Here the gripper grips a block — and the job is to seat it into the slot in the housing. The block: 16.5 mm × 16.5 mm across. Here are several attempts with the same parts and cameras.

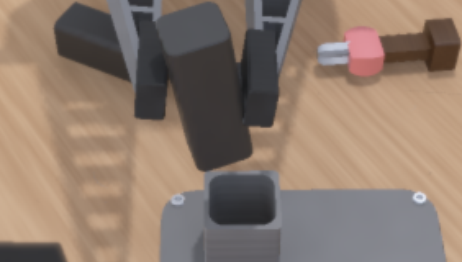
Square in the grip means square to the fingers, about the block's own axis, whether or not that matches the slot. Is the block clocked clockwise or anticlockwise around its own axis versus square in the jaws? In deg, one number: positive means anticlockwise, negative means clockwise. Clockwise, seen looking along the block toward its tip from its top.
+15
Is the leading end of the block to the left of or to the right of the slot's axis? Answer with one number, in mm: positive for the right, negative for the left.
-7
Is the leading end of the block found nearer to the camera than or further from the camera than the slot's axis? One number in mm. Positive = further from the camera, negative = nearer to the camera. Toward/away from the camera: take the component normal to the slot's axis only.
0
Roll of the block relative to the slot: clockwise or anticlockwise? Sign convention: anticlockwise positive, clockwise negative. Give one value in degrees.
+15
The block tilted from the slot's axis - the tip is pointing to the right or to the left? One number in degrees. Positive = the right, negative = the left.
+9

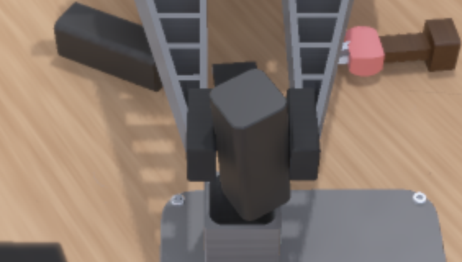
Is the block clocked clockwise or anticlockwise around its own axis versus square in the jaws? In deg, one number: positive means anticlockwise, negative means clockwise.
+29
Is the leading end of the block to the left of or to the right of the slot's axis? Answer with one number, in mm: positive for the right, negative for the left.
+4
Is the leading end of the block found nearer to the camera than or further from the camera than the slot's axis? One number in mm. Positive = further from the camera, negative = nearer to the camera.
+1
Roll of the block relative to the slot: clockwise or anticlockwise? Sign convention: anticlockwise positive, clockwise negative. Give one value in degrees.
+29
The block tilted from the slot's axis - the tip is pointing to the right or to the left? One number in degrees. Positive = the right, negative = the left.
+4

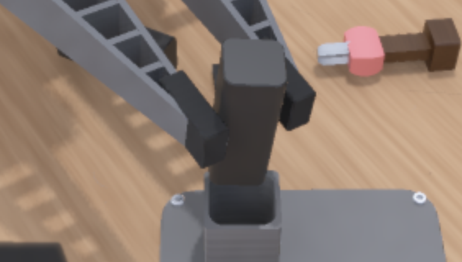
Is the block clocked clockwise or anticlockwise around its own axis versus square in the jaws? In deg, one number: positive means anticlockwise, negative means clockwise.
-29
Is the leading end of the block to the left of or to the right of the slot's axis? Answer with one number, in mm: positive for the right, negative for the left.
-2
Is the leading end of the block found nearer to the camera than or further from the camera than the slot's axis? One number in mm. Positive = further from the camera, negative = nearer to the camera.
+5
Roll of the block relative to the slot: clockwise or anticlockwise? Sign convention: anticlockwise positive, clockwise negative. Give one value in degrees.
+2
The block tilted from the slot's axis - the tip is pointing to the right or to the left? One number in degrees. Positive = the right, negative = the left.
-6

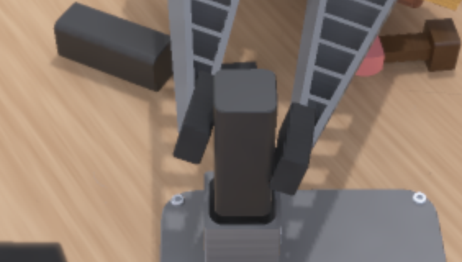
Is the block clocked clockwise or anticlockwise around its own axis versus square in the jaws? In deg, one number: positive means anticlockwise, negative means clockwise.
+11
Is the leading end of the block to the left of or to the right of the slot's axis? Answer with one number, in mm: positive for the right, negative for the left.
0
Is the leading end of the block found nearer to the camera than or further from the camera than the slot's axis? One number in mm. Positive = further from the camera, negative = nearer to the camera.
0
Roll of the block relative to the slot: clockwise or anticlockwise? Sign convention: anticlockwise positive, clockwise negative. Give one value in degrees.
0
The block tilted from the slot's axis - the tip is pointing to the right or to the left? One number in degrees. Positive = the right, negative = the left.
0

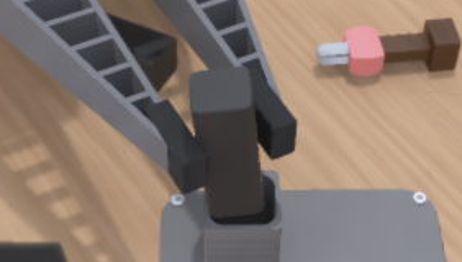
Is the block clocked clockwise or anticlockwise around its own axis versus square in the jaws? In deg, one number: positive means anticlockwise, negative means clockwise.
-25
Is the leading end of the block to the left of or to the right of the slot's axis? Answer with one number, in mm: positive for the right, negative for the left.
-2
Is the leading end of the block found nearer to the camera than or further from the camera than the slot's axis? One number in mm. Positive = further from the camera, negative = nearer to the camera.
0
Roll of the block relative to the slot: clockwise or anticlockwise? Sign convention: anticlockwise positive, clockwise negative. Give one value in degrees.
+2
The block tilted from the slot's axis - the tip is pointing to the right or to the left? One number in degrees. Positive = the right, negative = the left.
+6

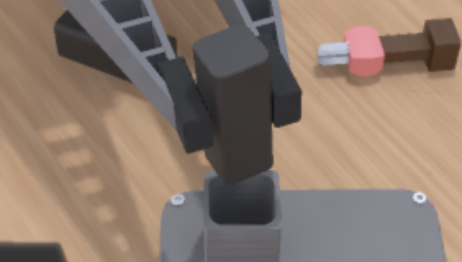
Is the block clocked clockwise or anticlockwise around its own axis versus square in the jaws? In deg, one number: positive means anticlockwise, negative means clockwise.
+8
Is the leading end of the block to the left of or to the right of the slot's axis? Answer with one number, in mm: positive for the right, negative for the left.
-1
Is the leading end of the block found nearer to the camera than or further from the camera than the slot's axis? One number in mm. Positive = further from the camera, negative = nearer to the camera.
+6
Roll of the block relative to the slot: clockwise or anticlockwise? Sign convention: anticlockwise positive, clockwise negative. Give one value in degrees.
+26
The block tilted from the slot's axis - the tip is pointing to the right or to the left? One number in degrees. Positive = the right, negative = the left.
+4

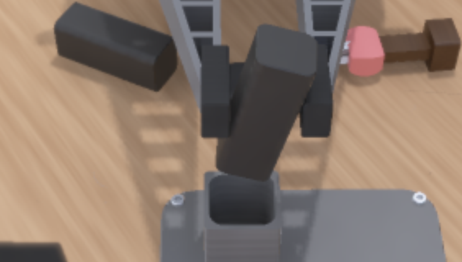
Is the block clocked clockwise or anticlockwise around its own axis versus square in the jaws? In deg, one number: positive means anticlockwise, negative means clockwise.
-4
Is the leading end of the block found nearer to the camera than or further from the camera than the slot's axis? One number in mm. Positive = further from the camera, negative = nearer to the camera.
+6
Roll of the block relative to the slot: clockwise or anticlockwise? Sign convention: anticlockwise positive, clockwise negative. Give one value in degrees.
-4
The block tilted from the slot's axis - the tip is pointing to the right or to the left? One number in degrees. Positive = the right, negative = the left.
-14

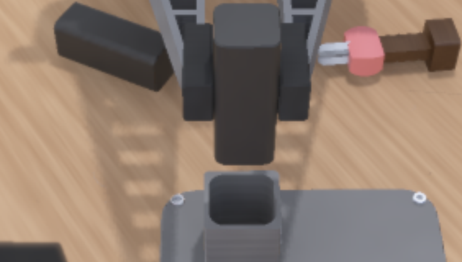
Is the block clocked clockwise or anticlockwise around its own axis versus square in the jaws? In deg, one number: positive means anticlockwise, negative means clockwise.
0
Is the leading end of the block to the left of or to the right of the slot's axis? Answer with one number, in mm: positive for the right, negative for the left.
0
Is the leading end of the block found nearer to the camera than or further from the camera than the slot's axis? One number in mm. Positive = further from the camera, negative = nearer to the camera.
0
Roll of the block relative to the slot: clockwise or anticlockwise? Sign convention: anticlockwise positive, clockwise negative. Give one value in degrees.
0
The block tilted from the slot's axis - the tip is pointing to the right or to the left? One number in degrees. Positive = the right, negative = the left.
0
